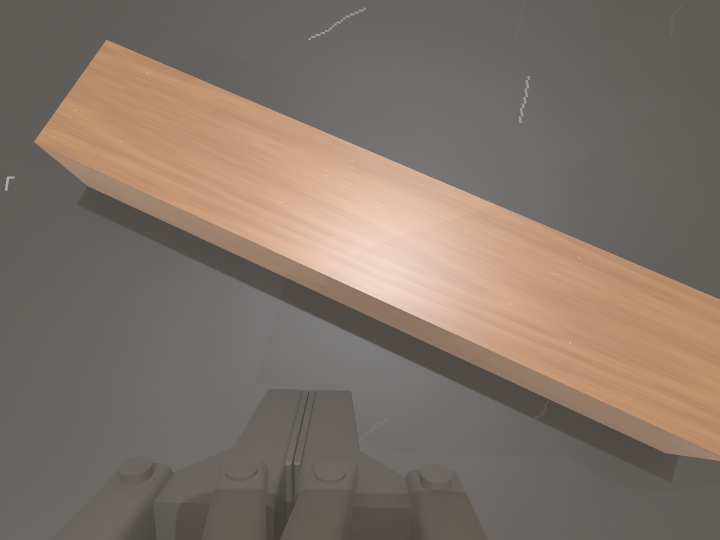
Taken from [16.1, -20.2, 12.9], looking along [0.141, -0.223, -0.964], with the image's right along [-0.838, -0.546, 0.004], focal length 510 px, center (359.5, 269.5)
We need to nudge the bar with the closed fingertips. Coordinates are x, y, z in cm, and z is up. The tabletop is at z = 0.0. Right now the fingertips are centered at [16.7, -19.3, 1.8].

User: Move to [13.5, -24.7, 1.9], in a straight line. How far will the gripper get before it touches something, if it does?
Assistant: About 2.5 cm

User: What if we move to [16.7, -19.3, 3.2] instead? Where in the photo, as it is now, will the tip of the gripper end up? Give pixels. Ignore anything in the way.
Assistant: [302, 430]
